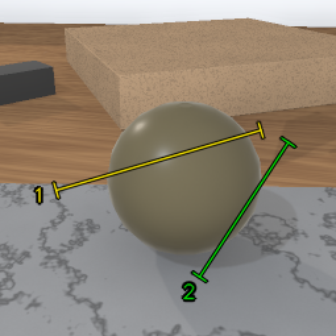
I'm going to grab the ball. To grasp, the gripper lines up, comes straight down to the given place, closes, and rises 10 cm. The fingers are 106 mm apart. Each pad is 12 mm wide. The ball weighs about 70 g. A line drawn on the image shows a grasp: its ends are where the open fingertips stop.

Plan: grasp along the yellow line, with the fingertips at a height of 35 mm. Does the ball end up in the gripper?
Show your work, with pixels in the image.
Open fingertips: [56, 190] and [260, 130]
Way in: clear.
The fingers overlap it by 25 mm from their tips.
Width at the pads: 58 mm
Once gripped, the pads press on it about 15° from head-on.
Weight: about 70 g
Center of mass: [182, 177], 11 mm horizontally from the middle of where it's gripped
The pads can hold that.
Answer: Yes.
